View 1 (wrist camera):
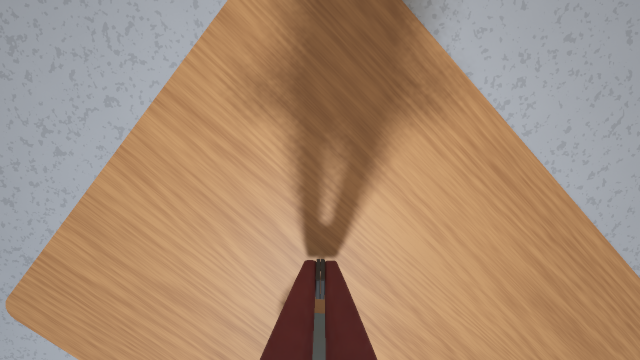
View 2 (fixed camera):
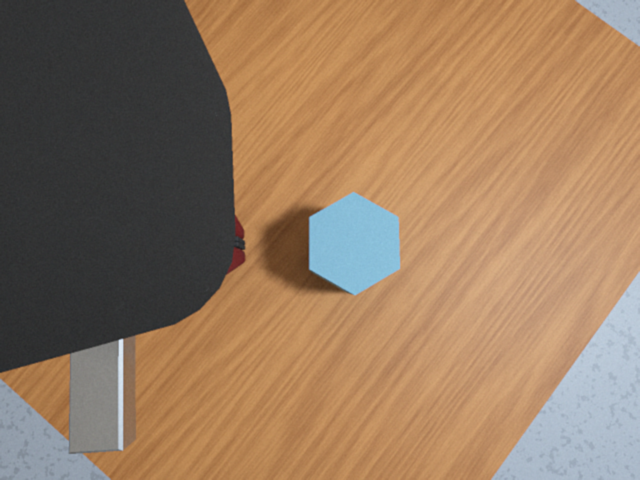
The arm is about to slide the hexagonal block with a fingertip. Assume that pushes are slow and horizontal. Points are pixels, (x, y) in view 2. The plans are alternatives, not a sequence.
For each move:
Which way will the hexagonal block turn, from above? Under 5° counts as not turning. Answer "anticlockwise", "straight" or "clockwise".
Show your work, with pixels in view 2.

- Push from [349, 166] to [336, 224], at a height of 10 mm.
Center of mass: [350, 247]
Looking along the push, its line passes 9 mm right of the center of mass.
Pushing on the right turns it counterclockwise.
Answer: anticlockwise

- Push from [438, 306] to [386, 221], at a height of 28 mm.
Center of mass: [350, 247]
Looking along the push, its line passes 20 mm right of the center of mass.
Pushing on the right turns it counterclockwise.
Answer: anticlockwise
